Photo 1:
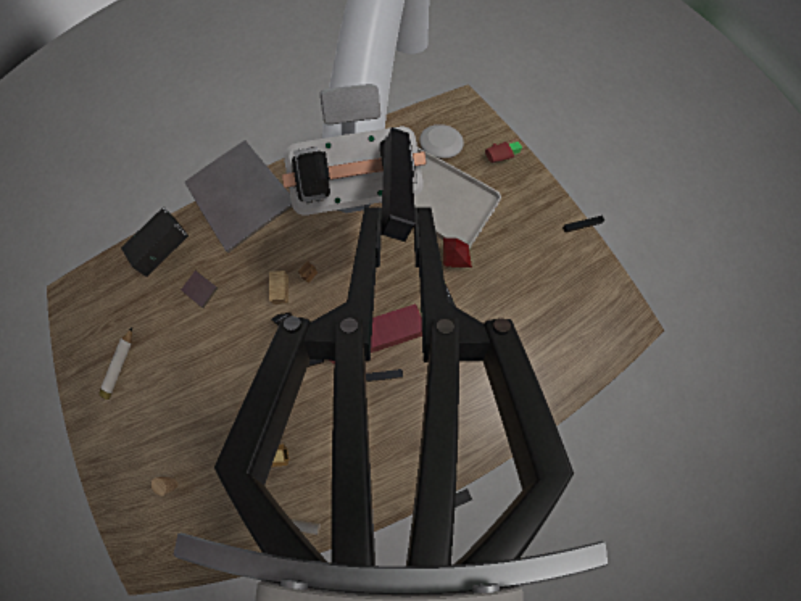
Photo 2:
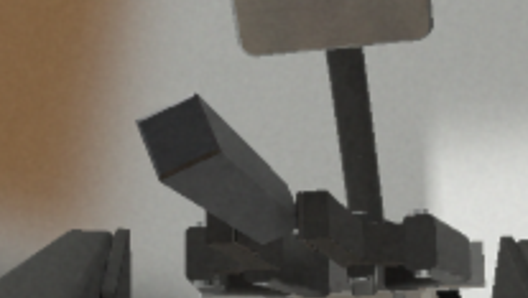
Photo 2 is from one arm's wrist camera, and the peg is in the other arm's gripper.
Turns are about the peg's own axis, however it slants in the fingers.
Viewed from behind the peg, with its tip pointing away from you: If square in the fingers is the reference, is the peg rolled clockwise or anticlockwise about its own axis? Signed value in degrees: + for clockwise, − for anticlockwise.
22
